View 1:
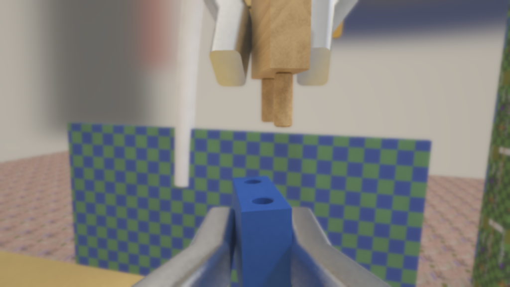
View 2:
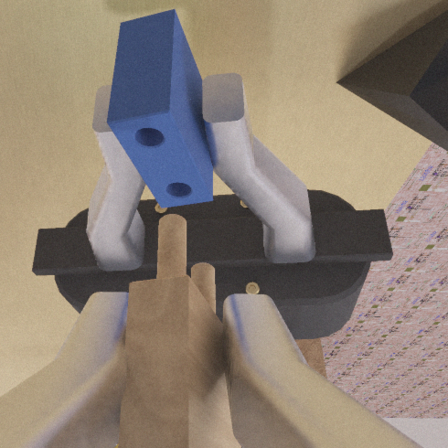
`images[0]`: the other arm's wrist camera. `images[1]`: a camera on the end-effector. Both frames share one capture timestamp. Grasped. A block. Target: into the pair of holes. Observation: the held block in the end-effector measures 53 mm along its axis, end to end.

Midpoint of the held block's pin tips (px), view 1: (274, 124)
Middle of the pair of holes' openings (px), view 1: (256, 189)
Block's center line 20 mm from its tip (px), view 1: (275, 61)
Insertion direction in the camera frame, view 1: [0.02, 0.99, 0.14]
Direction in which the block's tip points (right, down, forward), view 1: [0.00, 0.99, 0.14]
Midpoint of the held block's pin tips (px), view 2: (188, 244)
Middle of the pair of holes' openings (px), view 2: (164, 166)
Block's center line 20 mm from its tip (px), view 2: (188, 336)
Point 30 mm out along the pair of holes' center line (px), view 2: (158, 282)
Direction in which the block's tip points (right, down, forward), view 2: [0.02, -0.82, 0.57]
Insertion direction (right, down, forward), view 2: [0.04, -0.82, 0.57]
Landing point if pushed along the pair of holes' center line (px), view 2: (190, 162)
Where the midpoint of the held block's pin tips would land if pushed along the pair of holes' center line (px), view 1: (275, 188)
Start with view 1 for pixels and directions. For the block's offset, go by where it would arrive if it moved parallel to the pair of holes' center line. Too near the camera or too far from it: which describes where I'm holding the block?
Too far from it.
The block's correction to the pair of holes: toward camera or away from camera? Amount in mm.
Toward camera, 0.9 mm.
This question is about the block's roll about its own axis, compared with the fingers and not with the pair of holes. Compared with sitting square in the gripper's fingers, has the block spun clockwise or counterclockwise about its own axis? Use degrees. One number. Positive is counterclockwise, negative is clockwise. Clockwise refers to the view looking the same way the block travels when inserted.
18
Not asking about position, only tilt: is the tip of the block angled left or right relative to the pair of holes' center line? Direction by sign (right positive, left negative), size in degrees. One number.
-1
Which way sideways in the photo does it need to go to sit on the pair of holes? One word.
left
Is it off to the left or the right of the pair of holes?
right
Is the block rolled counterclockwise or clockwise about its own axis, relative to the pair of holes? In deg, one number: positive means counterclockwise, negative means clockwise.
0
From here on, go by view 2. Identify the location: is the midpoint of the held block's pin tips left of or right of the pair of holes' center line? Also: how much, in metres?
0.0061 m right
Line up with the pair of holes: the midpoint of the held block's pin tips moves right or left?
Left
